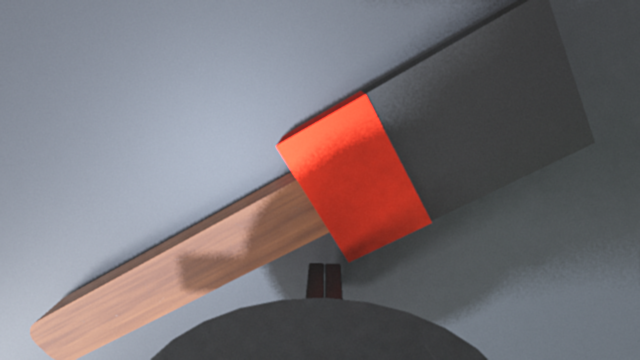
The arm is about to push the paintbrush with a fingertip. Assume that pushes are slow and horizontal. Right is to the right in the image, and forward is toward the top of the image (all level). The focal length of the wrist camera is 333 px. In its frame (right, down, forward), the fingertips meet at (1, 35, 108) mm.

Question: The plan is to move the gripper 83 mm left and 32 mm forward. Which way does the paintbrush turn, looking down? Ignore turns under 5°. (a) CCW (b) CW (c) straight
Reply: b
